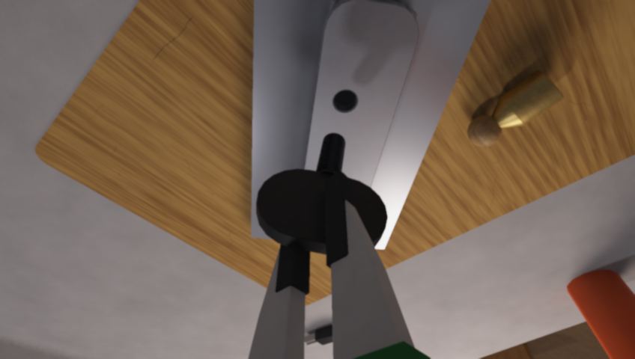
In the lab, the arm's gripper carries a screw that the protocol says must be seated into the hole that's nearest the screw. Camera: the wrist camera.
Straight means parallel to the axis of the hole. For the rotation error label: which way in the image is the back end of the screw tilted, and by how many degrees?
Left, 9°
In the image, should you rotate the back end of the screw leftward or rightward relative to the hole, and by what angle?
Rightward, 9°
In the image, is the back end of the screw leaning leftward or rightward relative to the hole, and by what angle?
Leftward, 9°
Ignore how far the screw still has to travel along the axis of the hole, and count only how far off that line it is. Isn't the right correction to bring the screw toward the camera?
Yes
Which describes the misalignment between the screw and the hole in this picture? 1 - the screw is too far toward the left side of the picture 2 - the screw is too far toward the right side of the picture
1
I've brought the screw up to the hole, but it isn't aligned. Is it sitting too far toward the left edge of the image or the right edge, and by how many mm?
The left edge, 6.8 mm
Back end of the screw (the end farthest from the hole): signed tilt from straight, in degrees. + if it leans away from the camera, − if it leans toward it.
2°
